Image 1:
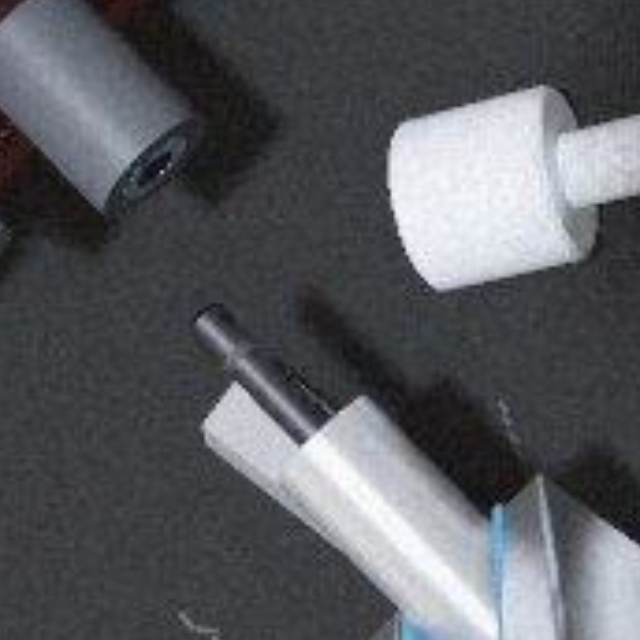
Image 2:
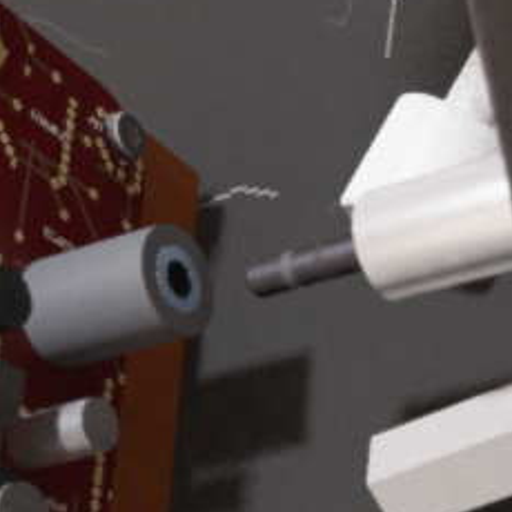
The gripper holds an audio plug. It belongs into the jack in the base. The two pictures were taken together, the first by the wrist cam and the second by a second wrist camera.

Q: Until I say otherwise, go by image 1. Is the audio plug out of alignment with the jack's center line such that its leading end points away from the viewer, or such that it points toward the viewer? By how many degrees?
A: 0°

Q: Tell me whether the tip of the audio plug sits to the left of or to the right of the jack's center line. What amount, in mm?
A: 6 mm left

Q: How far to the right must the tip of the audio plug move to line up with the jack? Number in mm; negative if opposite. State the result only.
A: 6

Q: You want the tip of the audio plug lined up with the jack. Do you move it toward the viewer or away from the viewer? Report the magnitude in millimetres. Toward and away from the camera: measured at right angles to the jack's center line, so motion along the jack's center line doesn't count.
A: 1 mm away

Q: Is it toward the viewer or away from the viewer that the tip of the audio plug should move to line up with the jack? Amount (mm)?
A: 1 mm away
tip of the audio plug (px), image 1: (200, 314)
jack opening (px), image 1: (154, 168)
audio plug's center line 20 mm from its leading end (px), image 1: (373, 492)
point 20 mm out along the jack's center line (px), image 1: (326, 345)
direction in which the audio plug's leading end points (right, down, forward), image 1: [-0.70, -0.72, 0.01]
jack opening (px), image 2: (178, 279)
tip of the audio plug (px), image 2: (253, 281)
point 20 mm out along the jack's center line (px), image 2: (353, 230)
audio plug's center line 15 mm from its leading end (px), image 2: (392, 242)
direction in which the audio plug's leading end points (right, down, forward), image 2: [-0.91, 0.21, 0.36]
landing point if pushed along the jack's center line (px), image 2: (154, 308)
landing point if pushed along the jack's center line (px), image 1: (103, 214)

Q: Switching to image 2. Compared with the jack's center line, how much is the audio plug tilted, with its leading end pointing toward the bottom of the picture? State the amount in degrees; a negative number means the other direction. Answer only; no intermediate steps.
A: 0
